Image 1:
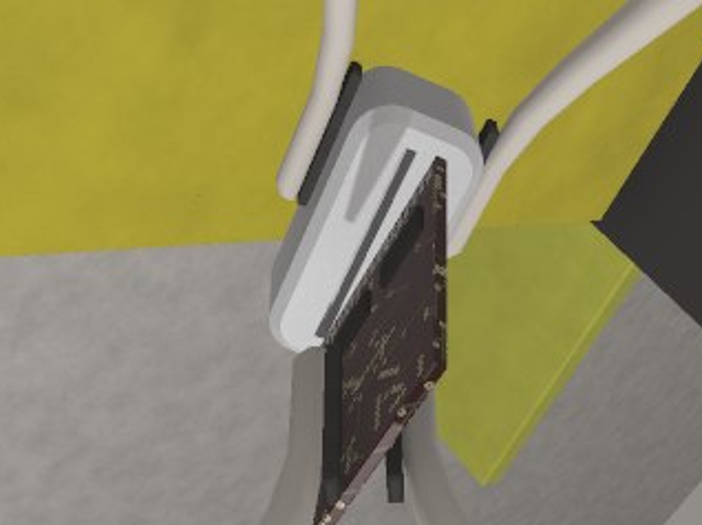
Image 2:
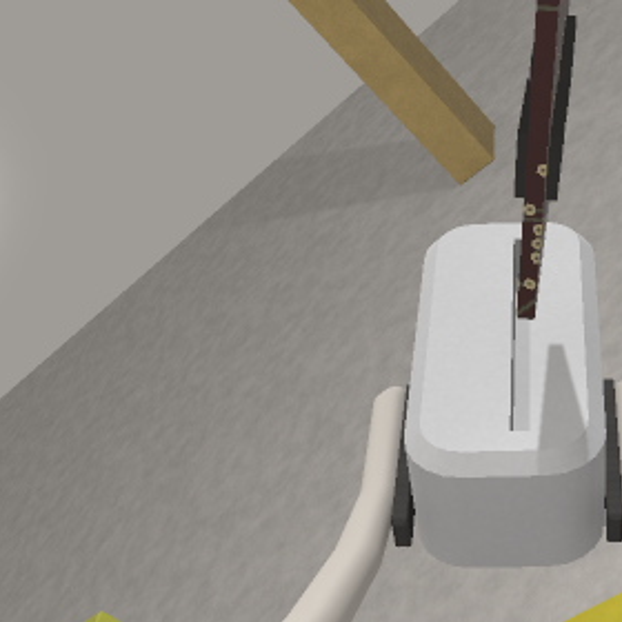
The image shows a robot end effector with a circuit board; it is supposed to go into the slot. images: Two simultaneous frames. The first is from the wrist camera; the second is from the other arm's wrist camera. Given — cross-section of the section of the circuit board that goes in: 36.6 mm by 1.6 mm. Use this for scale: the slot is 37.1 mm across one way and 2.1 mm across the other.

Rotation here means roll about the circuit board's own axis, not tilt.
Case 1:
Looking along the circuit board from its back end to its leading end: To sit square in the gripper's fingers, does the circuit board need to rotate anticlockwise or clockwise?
anticlockwise
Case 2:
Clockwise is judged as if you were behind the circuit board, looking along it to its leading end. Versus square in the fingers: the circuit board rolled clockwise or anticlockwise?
clockwise
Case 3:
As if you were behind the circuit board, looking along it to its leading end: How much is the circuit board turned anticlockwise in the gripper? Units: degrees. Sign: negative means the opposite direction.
-31.6
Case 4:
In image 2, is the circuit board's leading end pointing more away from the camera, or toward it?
away
